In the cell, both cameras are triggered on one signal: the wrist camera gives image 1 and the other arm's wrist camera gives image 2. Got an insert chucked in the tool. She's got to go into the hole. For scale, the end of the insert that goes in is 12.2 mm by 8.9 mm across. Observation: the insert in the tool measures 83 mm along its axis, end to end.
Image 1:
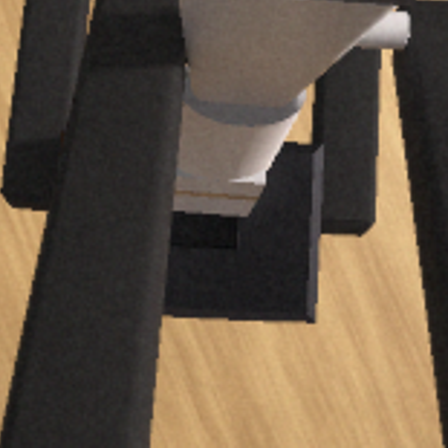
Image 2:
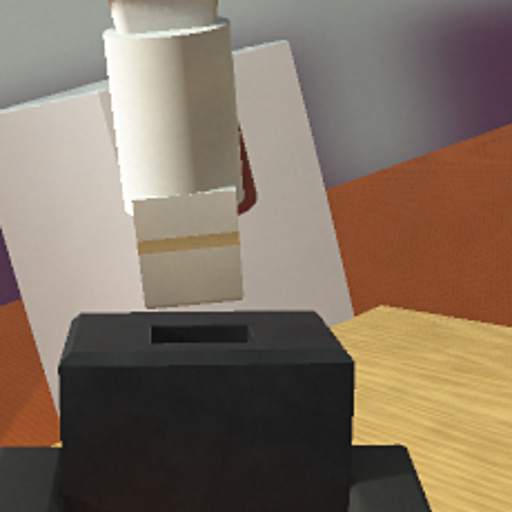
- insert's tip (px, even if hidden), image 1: [202, 183]
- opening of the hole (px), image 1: [190, 211]
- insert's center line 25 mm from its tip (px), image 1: [229, 118]
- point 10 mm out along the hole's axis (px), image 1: [191, 212]
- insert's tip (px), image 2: [192, 288]
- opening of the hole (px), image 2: [201, 333]
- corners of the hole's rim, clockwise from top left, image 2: [151, 325], [247, 324], [255, 341], [151, 343]
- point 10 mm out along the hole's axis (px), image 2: [201, 258]
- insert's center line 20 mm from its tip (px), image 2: [178, 141]
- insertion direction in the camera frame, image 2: [0.01, 0.98, 0.18]
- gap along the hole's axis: 7 mm
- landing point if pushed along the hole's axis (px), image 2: [193, 340]
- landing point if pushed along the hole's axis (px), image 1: [201, 183]
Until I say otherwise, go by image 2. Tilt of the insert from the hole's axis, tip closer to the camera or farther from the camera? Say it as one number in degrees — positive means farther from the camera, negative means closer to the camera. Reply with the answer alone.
18
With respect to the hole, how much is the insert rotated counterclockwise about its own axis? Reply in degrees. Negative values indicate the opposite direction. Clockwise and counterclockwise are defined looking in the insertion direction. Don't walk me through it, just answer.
-1
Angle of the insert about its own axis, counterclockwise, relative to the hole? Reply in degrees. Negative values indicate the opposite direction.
-1
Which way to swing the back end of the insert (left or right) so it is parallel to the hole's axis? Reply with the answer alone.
right
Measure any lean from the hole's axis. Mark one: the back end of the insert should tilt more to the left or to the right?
right
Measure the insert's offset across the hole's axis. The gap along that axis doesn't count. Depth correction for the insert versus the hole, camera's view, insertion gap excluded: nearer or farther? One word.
farther
